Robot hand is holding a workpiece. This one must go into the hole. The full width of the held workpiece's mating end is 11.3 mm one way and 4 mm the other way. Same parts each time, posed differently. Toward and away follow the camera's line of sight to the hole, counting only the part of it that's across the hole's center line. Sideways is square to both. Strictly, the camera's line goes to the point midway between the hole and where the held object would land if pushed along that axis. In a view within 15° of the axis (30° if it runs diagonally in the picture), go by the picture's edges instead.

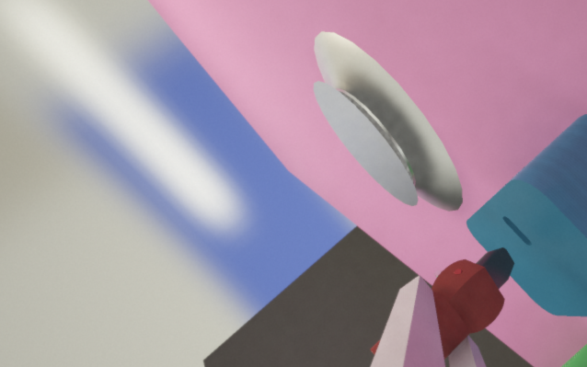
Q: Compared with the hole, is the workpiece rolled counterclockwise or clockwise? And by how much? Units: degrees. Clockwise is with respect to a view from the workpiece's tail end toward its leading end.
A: clockwise, 29°
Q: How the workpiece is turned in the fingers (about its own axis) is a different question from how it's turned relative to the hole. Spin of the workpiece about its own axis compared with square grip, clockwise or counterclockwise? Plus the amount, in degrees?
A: clockwise, 13°
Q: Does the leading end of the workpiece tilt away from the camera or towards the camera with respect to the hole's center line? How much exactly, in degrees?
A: away, 4°
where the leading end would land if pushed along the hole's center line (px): [524, 239]
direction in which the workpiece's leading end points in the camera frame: [0.73, -0.64, 0.25]

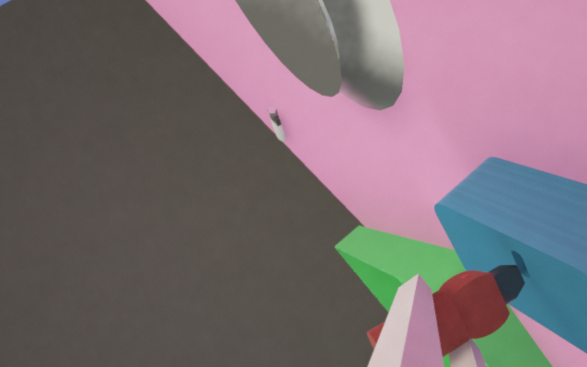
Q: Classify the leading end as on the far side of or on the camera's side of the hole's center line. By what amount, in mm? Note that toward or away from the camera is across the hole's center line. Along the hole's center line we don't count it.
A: far side, 0.9 mm
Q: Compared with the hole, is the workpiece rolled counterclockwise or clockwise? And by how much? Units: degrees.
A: counterclockwise, 26°
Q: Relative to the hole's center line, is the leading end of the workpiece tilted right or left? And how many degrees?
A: right, 12°
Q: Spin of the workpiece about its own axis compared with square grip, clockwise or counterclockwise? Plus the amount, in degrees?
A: 0°
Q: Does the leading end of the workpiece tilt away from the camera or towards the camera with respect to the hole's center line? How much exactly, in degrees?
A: away, 6°
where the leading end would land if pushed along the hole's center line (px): [524, 269]
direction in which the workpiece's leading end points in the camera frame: [0.85, -0.44, 0.30]

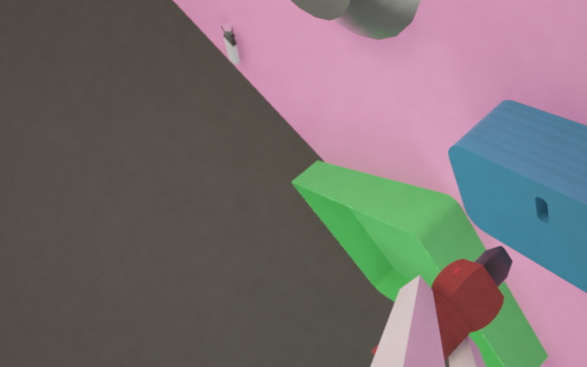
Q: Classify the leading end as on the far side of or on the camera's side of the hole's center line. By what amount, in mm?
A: far side, 1.0 mm
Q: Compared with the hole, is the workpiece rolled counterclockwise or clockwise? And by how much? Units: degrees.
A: counterclockwise, 26°
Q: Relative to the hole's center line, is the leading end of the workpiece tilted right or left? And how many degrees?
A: 0°
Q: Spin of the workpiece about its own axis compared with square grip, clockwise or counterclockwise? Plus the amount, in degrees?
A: clockwise, 11°
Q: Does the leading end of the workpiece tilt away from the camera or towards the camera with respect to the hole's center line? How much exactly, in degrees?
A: 0°
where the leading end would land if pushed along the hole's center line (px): [544, 214]
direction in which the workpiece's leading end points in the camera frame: [0.70, -0.65, 0.27]

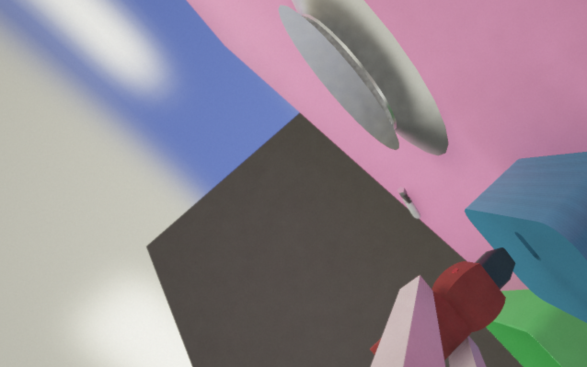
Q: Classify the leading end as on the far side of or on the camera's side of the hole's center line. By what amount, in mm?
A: far side, 2.6 mm
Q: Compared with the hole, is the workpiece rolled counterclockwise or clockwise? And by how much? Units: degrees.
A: 0°
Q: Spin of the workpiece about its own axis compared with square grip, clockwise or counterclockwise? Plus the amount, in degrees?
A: 0°
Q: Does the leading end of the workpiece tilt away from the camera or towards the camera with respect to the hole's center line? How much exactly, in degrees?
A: away, 9°
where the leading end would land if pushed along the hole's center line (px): [521, 243]
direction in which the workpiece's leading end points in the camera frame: [0.73, -0.64, 0.25]

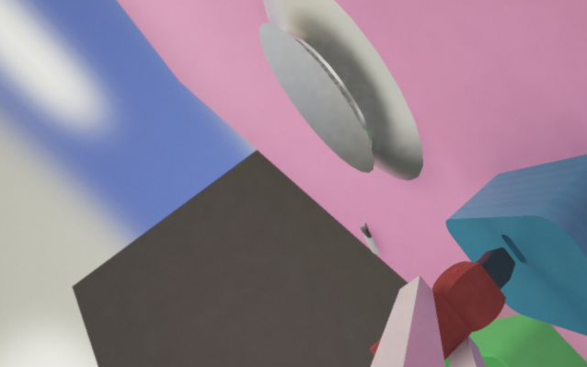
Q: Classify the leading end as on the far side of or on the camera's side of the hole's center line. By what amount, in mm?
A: 0.0 mm
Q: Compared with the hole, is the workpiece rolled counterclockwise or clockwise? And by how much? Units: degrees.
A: 0°
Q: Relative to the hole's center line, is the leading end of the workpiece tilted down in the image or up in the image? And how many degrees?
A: 0°
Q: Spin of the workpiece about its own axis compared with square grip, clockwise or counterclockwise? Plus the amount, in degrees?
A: 0°
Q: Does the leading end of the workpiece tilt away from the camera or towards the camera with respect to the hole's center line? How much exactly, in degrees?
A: 0°
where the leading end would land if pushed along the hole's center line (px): [514, 249]
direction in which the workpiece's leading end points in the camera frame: [0.73, -0.64, 0.25]
